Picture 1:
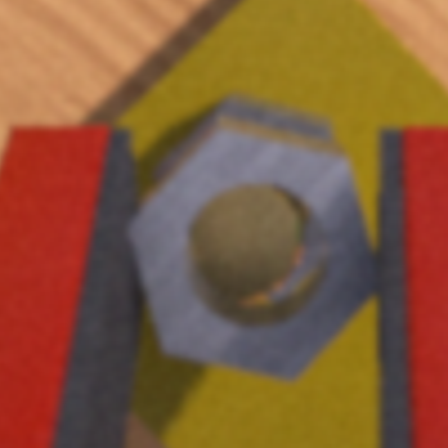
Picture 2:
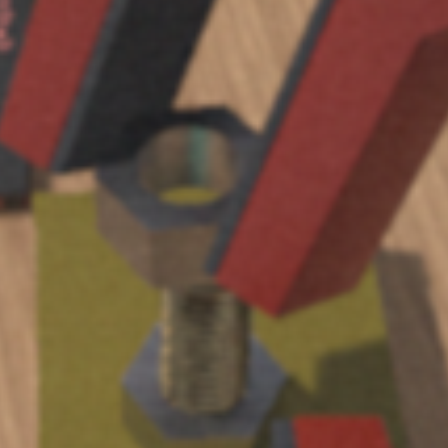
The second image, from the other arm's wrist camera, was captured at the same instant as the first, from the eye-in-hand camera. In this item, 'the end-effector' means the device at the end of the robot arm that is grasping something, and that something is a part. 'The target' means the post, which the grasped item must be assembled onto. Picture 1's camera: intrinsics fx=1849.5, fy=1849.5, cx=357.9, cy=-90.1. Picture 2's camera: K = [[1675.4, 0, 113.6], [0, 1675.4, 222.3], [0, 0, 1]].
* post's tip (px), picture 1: (238, 241)
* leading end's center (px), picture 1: (256, 234)
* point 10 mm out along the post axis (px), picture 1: (231, 261)
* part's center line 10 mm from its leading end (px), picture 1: (256, 254)
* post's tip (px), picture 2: (209, 255)
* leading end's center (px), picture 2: (190, 225)
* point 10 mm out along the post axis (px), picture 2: (212, 201)
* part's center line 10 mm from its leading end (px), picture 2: (189, 166)
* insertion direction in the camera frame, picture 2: [0.01, 0.65, 0.76]
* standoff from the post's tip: 5.5 mm
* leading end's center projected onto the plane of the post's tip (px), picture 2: (189, 254)
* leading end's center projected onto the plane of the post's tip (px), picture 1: (260, 225)
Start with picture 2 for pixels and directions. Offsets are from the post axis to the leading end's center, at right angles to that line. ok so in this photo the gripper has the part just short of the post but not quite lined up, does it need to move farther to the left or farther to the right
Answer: farther to the right
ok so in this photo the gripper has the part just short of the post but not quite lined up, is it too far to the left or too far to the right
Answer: too far to the left
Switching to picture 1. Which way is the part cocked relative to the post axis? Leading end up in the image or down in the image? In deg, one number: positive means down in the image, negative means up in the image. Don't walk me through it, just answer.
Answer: 0
